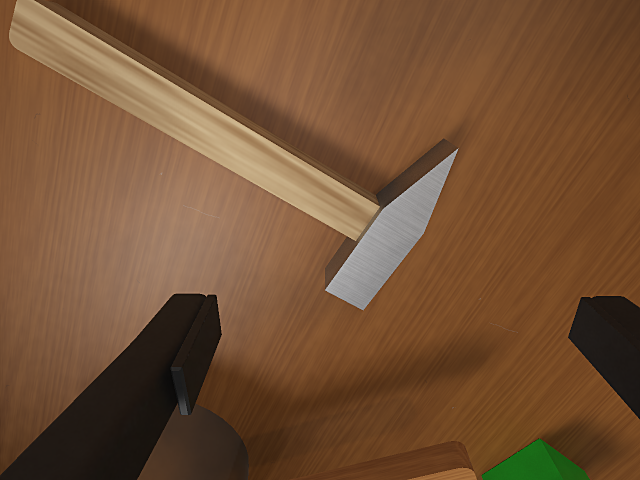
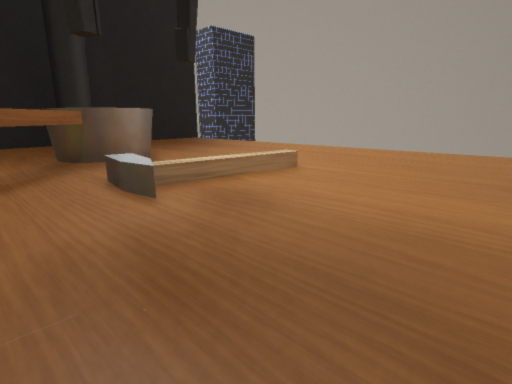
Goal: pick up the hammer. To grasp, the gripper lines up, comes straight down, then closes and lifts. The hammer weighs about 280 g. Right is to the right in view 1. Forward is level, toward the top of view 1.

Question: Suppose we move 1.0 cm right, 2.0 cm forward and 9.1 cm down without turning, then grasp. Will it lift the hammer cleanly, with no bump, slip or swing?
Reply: No.

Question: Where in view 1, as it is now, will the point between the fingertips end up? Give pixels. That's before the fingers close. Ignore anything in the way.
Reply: (389, 157)

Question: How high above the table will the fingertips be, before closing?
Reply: 0.7 cm
